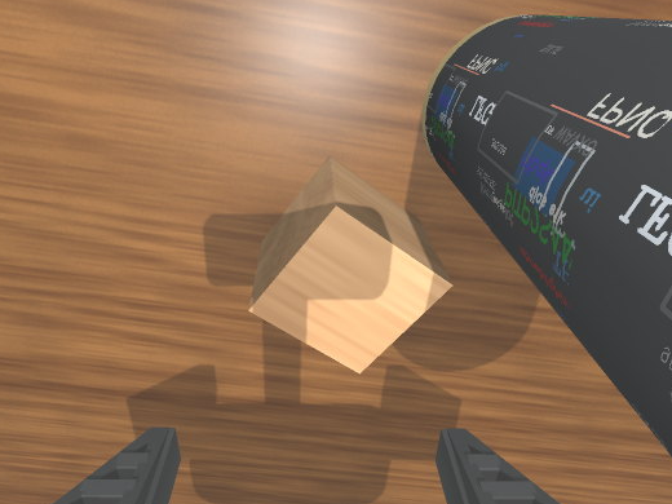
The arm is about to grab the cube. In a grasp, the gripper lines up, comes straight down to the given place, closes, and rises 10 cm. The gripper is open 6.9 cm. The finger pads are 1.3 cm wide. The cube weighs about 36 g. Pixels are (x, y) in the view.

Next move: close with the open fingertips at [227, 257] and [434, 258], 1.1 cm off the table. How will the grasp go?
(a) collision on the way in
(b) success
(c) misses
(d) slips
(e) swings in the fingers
b
